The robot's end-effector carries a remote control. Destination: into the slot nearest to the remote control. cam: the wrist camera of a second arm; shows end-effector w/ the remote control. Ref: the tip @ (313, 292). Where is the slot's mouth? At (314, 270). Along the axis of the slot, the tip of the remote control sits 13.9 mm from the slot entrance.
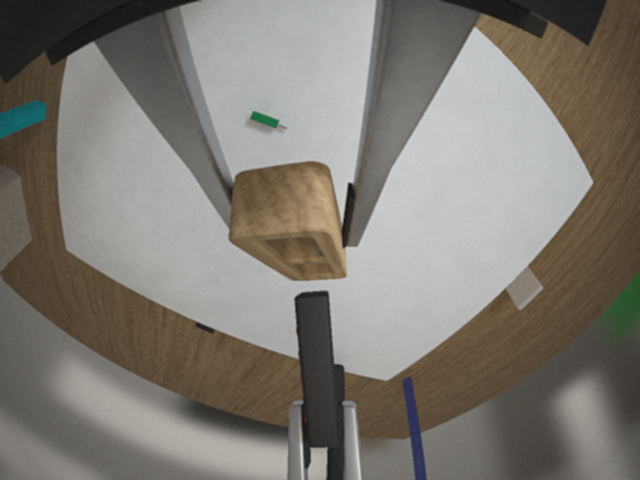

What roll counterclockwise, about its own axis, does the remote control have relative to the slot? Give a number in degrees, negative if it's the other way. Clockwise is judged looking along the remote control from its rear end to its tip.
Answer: -6
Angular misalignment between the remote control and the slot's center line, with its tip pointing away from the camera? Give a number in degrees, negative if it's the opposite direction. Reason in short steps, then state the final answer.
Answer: If it were straight, the remote control would be seen about 83° from end-on
It's seen about 93° from end-on
Its rear end leans 93 - 83 = 10° away from the camera, so its tip points toward the camera
So: -10
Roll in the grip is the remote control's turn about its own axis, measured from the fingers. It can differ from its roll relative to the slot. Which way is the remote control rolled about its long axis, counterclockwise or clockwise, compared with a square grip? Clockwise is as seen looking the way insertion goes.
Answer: Clockwise
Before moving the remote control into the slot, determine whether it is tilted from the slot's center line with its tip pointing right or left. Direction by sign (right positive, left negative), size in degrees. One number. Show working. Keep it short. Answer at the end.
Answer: Tip at (313, 292)
50 mm back along its center line: (320, 385)
If it were straight, that would be at (316, 391)
The difference has a component of 4.8 px right
At about 1.98 px/mm, that's 4.8 / 1.98 = 2.4 mm
Its rear end leans asin(2.4 / 50) = 3° that way, so its tip points left
So: -3
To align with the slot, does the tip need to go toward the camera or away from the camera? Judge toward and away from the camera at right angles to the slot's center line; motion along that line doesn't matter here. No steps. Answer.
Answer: Away
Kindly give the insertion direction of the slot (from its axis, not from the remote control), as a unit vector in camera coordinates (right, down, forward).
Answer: [-0.03, -0.95, 0.30]
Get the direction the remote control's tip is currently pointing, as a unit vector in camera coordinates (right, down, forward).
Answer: [-0.08, -0.99, 0.13]
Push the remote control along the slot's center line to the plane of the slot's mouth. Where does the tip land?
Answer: (312, 265)
